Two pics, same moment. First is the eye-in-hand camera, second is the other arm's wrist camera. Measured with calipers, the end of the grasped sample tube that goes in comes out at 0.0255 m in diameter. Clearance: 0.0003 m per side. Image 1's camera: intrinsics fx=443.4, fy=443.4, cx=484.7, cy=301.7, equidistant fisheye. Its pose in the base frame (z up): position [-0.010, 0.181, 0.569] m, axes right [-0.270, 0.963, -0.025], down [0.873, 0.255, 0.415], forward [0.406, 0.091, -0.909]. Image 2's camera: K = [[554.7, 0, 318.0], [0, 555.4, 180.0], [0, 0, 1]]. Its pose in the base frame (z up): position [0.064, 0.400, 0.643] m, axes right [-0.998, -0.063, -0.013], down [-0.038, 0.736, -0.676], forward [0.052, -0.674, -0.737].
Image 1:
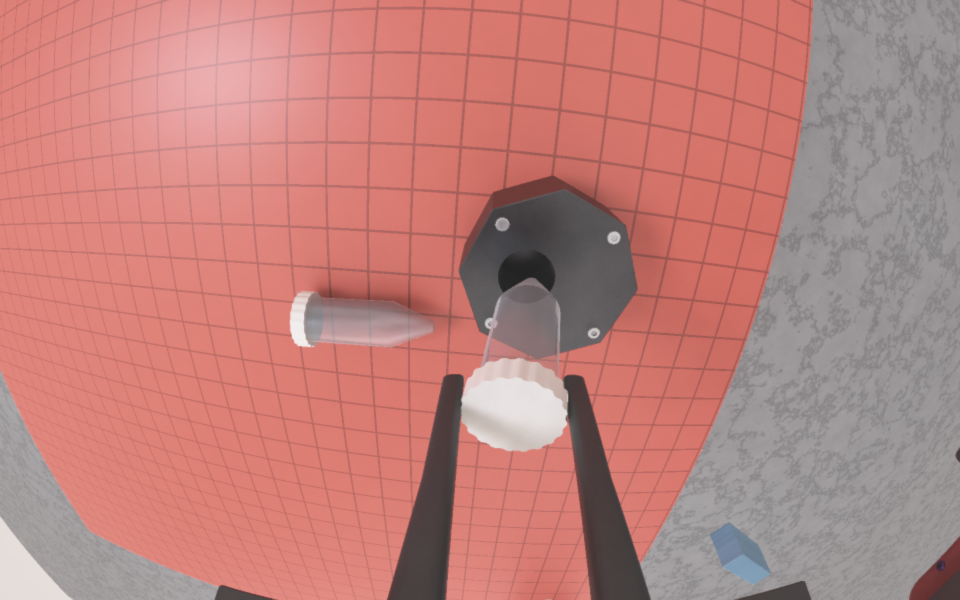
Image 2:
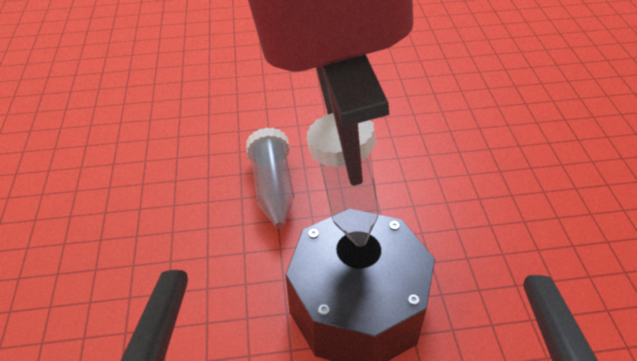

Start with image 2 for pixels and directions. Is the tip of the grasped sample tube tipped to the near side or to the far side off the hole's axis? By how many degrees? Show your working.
Tip at (360,242)
30 mm back along its center line: (353,203)
If it were straight, that would be at (363,207)
The difference has a component of 3.5 px to the far side
At about 1.48 px/mm, that's 3.5 / 1.48 = 2.4 mm
Its back end leans asin(2.4 / 30) = 5° that way, so its tip points to the near side
=> 5° to the near side
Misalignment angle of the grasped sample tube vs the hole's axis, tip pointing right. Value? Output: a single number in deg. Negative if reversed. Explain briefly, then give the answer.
Tip at (360,242)
30 mm back along its center line: (353,203)
If it were straight, that would be at (363,207)
The difference has a component of 9.9 px left
At about 1.93 px/mm, that's 9.9 / 1.93 = 5.1 mm
Its back end leans asin(5.1 / 30) = 10° that way, so its tip points right
=> 10
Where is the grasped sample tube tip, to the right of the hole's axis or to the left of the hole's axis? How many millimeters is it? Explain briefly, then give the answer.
Tip at (360,242), hole at (358,249)
Gap along the axis ≈ 9.0 mm
Pushed straight in, it lands at (359,251)
Its miss has a component of 1.3 px right
Scale that way ≈ 1.76 px/mm
Offset = 1.3 / 1.76 = 0.7 mm
=> 0.7 mm right
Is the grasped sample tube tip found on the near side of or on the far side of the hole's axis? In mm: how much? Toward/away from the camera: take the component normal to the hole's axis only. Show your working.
Image 2: tip at (360,242), hole at (358,249)
Image 1: tip at (531,284), hole at (526,277)
Let g be the gap along the axis, d the offset away from image 2's camera, and s the offset to the right in image 2
s ≈ 0.8 mm
In image 2 it looks 4.2 mm out along the axis: 0.58 g + 0.81 d = 4.2
In image 1 it looks 3.3 mm out along the axis: 0.37 g - 0.45 d - 0.81 s = 3.3
Solving: g = 9.1 mm, d = -1.3 mm
=> 1.3 mm to the near side
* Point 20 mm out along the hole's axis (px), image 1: (529,294)
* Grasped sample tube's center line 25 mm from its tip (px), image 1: (527,316)
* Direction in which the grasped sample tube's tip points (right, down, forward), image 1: [0.15, -0.53, 0.83]
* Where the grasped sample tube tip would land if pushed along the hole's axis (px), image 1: (530,276)
